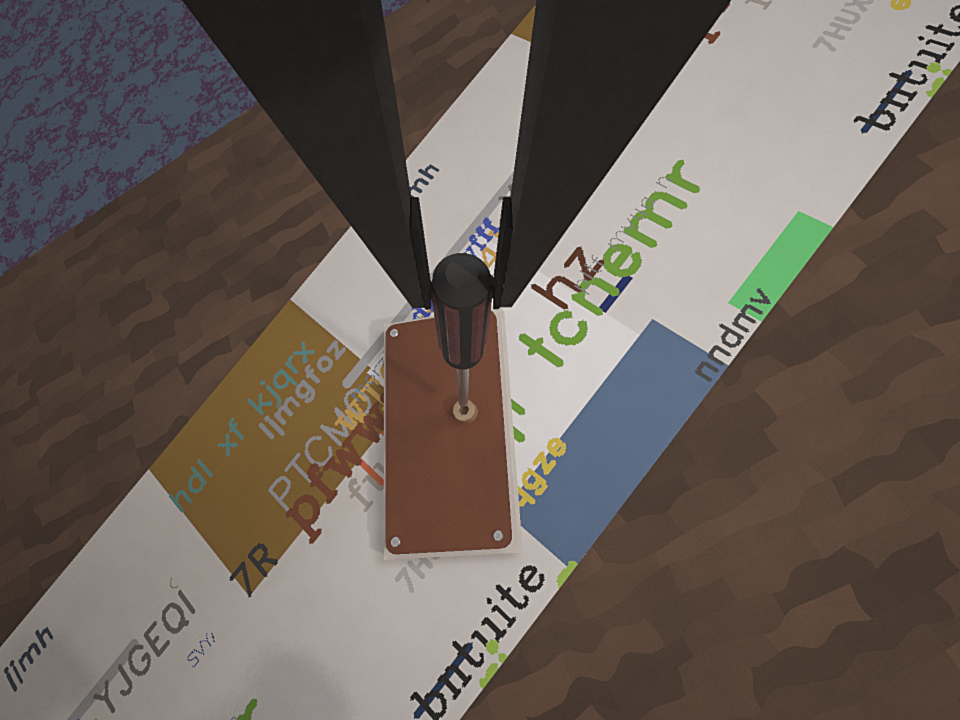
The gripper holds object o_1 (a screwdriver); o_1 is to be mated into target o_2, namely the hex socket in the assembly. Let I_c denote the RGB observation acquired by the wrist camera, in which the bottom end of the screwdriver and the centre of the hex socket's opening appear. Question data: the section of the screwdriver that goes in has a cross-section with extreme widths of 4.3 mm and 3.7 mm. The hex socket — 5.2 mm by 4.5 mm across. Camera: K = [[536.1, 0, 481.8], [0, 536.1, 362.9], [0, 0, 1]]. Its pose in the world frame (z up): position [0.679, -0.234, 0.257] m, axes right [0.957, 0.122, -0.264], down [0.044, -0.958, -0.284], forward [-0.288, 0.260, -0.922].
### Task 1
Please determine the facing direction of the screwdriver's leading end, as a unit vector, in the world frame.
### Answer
[-0.29, -0.02, -0.96]
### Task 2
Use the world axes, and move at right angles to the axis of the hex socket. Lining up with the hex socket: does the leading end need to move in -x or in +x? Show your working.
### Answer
Move right ≈ -3.6 mm, along [0.99, 0.13, 0.00]
Move down in the image ≈ 0.3 mm, along [0.13, -0.99, 0.00]
x: -3.6 × 0.99 + 0.3 × 0.13 = -3.5 mm
Answer: -x
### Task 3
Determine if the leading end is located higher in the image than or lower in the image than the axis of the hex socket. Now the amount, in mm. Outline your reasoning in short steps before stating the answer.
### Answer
Leading end at x=463, y=403, hex socket at x=463, y=409
Gap along the axis ≈ 11.8 mm
Pushed straight in, it lands at x=470, y=408
Its miss has a component of 0.7 px up in the image
Scale that way ≈ 2.07 px/mm
Offset = 0.7 / 2.07 = 0.3 mm
Answer: higher, 0.3 mm
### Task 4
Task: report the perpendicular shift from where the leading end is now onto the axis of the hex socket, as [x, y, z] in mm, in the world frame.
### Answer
[-3.5, -0.8, 0.0]
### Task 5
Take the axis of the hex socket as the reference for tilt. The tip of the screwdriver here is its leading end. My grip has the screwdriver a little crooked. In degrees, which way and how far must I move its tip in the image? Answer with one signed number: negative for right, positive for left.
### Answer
-17°
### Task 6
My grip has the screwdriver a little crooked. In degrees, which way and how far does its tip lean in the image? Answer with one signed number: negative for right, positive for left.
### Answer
17°
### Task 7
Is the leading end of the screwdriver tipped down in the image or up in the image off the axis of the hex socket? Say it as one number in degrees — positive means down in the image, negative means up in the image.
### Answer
-1
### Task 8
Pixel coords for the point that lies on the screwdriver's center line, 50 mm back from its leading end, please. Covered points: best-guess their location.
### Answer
x=462, y=374
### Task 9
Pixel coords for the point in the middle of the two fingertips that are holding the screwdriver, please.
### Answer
x=462, y=297
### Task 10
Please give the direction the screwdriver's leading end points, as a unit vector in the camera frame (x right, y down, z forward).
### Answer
[-0.03, 0.28, 0.96]
